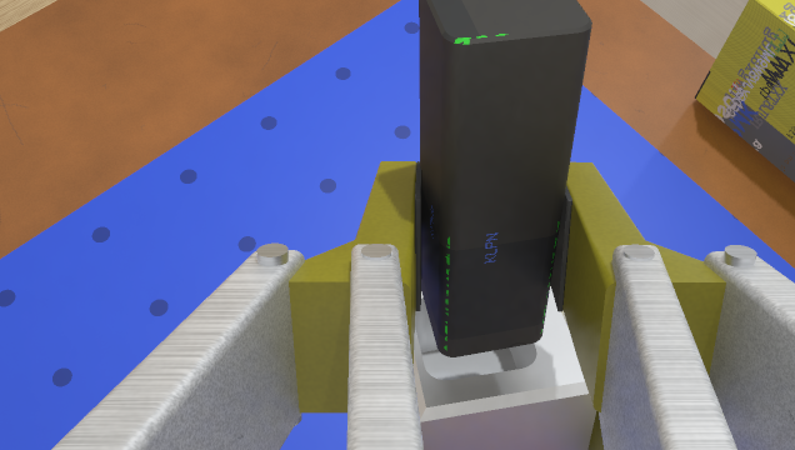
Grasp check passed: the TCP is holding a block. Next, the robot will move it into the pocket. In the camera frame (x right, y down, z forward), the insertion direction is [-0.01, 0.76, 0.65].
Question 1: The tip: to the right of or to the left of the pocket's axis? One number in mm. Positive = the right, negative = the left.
+1.5
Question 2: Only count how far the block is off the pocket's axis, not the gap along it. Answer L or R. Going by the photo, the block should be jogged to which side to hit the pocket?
L
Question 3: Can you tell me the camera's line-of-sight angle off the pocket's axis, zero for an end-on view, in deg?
42°
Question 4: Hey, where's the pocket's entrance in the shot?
(472, 330)
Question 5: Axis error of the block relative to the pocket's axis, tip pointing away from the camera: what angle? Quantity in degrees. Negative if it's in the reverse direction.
+3
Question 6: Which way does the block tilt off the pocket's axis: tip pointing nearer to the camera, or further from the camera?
further
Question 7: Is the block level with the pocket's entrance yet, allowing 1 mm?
no
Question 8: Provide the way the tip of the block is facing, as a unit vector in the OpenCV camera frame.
[-0.02, 0.73, 0.69]
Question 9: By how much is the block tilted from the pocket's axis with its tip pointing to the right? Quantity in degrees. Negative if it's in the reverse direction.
-1
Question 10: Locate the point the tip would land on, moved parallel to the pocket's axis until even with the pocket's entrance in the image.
(478, 349)
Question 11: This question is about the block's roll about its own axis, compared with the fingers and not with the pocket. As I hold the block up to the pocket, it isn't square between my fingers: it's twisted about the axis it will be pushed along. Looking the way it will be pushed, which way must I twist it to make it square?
Clockwise
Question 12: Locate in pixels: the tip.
(480, 310)
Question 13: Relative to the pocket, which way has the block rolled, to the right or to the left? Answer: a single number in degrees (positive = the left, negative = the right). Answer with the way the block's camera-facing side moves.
-1
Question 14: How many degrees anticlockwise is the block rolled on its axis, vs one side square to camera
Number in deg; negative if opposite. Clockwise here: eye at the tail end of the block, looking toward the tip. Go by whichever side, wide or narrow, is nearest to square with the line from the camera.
+18
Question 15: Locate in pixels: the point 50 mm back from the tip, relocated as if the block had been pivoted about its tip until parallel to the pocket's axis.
(490, 122)
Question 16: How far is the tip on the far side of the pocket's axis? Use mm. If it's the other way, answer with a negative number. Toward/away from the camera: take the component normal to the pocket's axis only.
-5.7
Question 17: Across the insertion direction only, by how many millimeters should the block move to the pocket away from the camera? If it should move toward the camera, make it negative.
+5.7 mm
